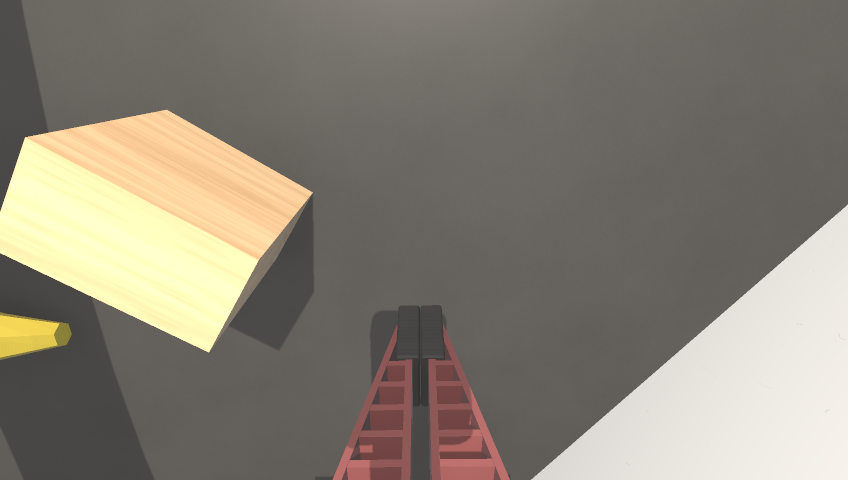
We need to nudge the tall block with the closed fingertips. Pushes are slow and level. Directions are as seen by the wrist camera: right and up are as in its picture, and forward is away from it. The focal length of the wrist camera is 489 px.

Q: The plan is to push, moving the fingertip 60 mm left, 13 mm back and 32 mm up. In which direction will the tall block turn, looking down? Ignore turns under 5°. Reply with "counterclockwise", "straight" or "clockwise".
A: counterclockwise
